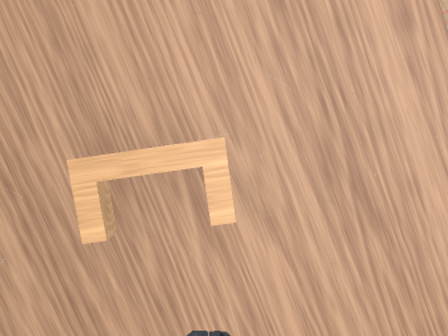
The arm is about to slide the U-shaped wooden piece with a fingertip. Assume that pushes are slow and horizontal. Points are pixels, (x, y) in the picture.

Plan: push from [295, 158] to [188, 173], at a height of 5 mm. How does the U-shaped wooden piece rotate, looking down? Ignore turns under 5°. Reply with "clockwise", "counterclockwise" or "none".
none
